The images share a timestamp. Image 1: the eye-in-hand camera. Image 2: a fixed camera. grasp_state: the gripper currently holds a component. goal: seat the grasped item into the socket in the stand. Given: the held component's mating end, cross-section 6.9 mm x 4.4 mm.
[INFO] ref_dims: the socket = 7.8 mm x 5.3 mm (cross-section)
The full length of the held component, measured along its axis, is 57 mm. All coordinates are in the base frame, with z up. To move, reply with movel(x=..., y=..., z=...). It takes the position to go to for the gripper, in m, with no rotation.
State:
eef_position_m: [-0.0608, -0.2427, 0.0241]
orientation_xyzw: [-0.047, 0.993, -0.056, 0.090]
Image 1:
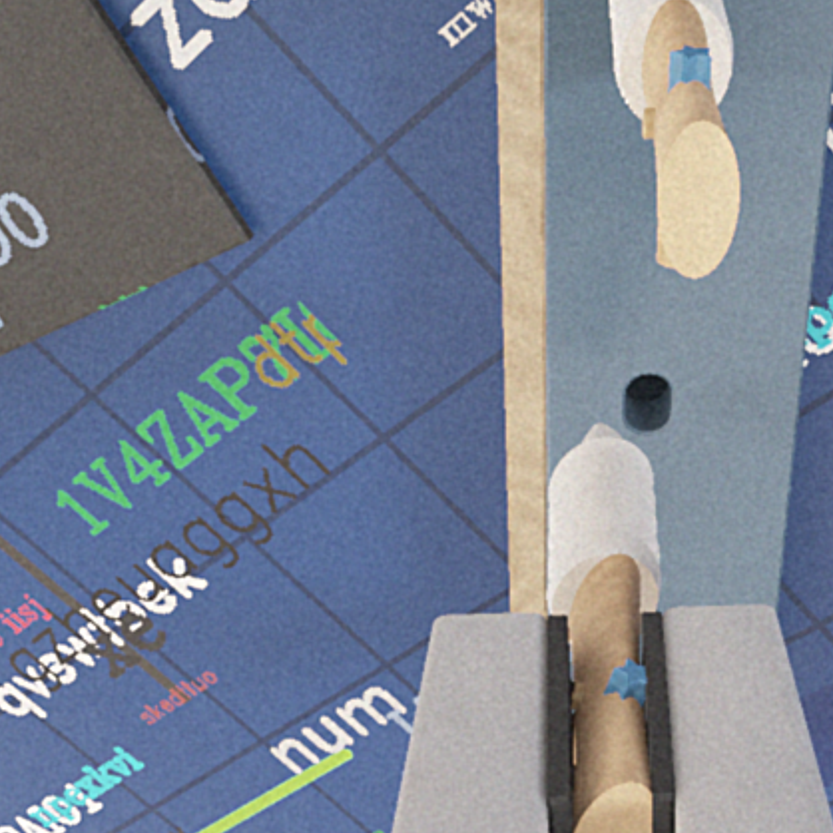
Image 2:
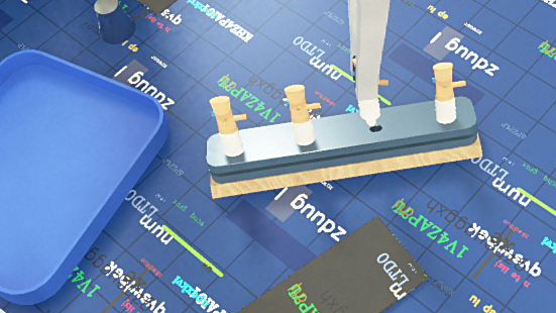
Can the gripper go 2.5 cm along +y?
movel(x=-0.0608, y=-0.2177, z=0.0241)
